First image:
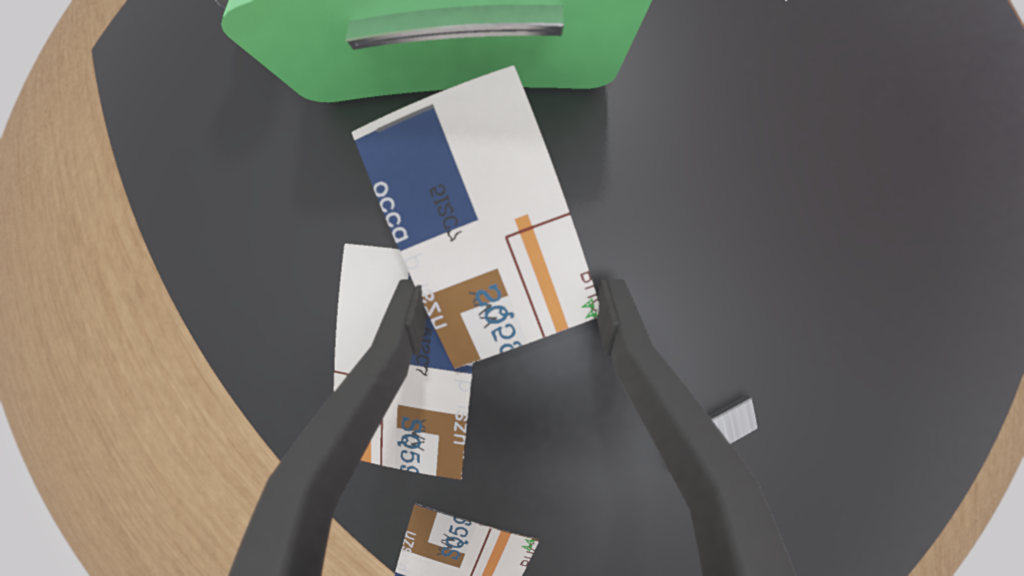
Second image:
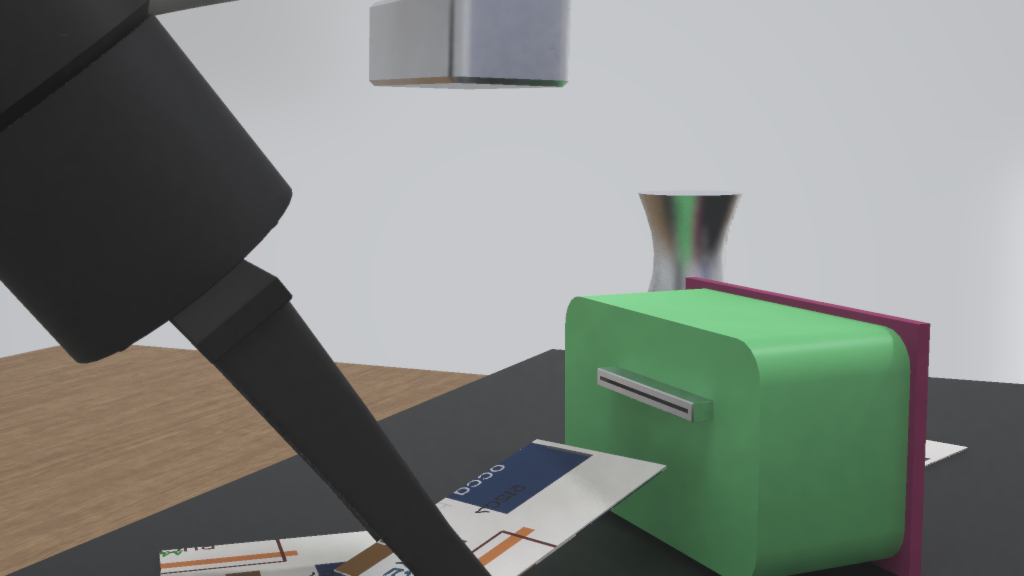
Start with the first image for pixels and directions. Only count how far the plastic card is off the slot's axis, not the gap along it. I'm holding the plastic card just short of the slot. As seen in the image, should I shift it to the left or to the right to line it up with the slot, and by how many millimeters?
To the right, 4.5 mm
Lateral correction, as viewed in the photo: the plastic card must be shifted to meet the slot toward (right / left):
Right
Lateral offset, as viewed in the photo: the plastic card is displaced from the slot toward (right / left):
Left
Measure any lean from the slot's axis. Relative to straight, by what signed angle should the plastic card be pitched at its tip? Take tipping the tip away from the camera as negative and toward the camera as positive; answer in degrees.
-12°
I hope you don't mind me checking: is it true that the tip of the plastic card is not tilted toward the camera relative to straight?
No
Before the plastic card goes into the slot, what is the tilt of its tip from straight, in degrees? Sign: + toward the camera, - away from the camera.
+12°
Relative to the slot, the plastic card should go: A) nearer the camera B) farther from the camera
A
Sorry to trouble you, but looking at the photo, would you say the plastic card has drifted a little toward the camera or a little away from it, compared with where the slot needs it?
away
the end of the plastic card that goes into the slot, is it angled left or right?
left
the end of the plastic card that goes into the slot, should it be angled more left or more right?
right
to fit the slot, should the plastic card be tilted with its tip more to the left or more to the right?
right
